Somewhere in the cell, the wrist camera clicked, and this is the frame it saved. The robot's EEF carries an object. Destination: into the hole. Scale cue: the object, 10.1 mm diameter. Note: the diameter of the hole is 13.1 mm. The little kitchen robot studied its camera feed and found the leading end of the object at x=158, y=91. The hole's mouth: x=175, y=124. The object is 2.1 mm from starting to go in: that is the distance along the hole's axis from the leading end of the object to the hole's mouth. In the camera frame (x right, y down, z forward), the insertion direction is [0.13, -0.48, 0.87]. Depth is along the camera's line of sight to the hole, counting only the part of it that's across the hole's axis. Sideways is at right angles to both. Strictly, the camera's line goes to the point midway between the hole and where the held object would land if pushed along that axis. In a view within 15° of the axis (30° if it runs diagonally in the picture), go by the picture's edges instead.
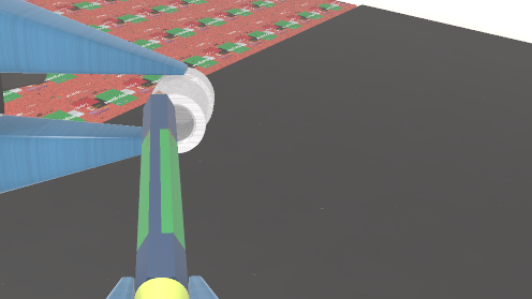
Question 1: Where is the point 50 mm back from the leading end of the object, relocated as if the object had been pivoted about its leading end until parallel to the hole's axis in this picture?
x=136, y=138

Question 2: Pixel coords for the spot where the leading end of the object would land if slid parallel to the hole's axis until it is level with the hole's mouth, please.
x=159, y=89

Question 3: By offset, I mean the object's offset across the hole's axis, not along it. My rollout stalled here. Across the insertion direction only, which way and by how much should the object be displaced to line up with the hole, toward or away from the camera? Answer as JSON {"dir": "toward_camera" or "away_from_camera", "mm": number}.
{"dir": "away_from_camera", "mm": 9}

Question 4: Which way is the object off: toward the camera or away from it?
Toward the camera, 9 mm.

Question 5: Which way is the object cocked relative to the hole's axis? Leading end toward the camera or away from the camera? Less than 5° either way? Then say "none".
none

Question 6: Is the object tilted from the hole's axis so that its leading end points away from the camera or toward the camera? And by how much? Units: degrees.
toward, 1°

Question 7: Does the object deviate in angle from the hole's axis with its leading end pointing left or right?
left

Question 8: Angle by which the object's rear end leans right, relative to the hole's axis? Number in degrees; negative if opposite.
8
